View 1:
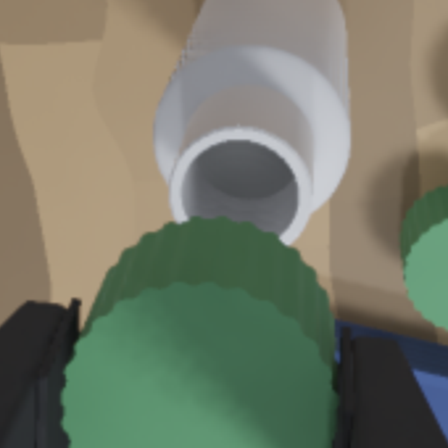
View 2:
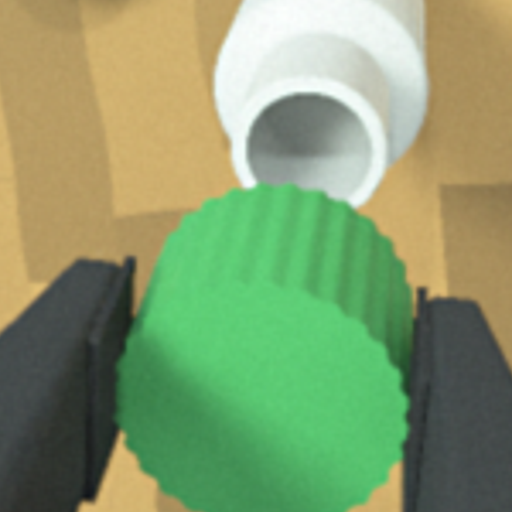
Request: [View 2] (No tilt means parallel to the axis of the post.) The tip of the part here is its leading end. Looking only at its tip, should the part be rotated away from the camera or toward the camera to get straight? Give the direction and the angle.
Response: Away from the camera, 3.7°
